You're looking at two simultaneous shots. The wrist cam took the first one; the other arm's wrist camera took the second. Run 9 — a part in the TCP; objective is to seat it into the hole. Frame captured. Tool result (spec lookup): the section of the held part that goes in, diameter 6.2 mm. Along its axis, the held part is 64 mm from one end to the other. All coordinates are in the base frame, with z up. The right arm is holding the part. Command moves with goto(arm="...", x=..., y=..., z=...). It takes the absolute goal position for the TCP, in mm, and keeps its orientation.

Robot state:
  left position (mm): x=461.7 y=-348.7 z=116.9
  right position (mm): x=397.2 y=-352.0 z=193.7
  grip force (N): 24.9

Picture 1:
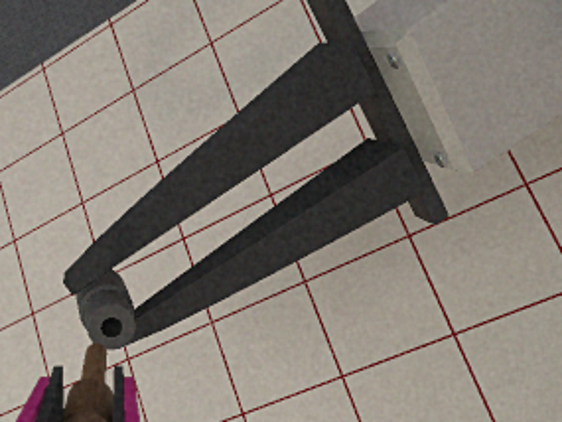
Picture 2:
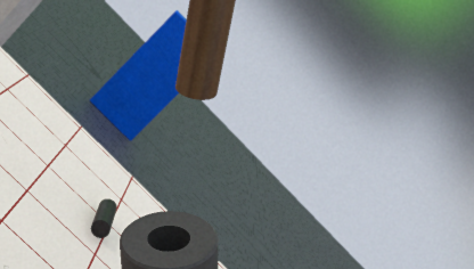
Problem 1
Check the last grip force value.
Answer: 24.9 N
